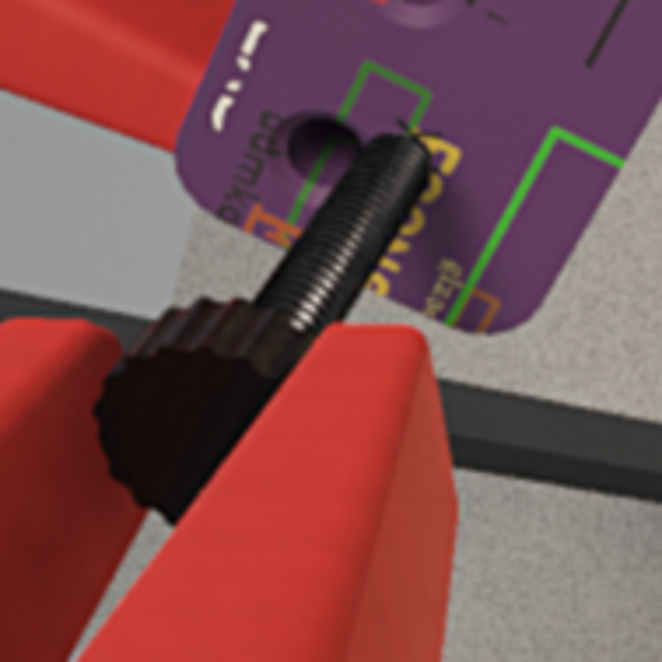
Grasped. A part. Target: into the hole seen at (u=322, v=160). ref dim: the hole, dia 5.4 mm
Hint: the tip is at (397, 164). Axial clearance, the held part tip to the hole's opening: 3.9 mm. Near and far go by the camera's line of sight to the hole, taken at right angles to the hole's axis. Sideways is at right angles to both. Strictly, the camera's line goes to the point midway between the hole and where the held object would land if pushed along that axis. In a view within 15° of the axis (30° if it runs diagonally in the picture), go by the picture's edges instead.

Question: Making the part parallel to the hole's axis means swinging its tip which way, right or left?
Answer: Left
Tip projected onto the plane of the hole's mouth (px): (409, 138)
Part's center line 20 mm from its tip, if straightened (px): (322, 325)

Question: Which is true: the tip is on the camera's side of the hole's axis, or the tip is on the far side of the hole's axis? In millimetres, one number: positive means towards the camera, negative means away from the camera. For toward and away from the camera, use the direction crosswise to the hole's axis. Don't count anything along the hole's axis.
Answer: 4.5

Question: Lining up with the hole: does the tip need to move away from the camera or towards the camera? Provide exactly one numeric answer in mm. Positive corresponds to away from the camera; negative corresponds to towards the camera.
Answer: 4.5
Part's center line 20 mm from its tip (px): (295, 316)
